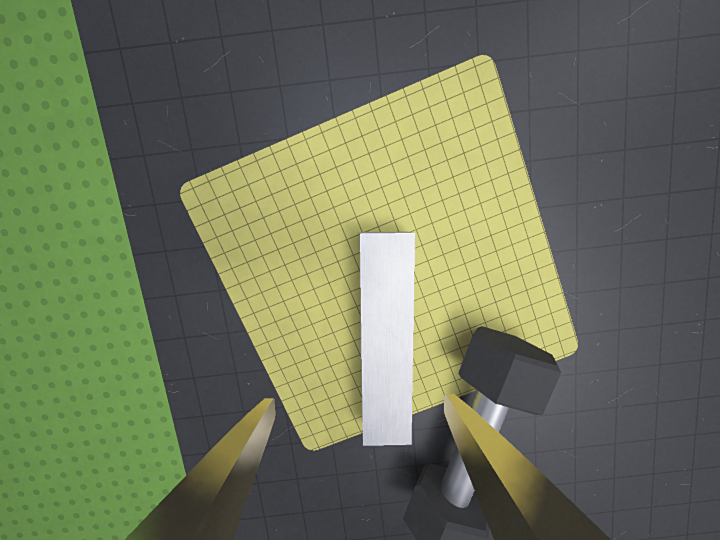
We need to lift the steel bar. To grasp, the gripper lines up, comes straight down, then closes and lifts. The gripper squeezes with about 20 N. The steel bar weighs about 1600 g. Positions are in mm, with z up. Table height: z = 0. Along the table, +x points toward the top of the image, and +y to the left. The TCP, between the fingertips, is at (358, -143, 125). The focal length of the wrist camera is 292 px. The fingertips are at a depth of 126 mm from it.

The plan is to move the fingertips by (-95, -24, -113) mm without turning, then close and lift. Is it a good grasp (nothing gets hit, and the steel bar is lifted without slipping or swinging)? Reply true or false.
false

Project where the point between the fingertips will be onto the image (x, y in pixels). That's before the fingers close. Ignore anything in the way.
(385, 424)
